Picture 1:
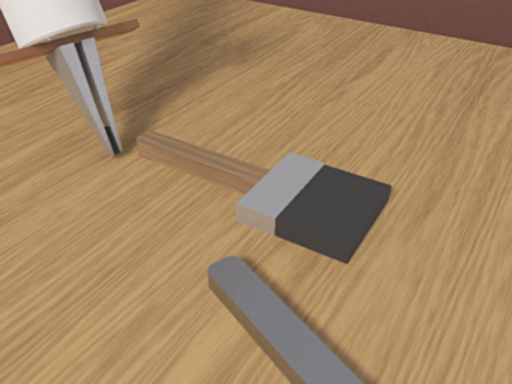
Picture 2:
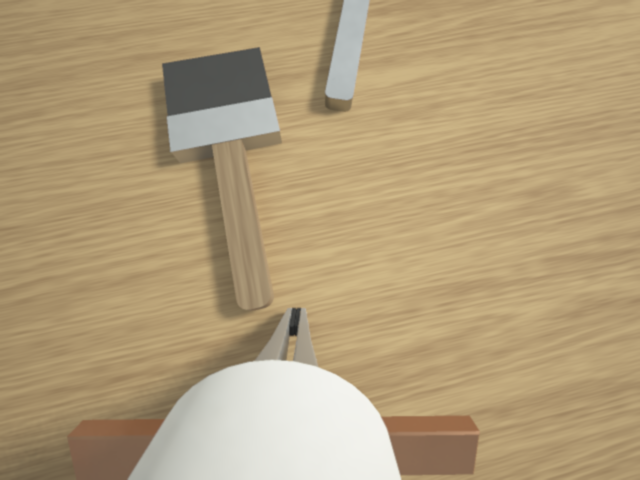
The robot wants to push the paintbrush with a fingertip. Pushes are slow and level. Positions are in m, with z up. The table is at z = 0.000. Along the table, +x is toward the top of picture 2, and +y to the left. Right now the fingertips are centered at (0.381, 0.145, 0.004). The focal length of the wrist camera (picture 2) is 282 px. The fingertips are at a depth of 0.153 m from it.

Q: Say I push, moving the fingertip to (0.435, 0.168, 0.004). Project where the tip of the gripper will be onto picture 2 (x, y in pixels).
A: (259, 217)

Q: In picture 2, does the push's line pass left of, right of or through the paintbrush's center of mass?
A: Through it

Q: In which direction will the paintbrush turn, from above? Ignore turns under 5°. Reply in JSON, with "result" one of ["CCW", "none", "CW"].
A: {"result": "none"}

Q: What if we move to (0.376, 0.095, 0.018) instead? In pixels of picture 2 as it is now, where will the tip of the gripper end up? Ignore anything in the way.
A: (396, 321)

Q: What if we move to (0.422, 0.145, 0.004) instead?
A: (298, 239)
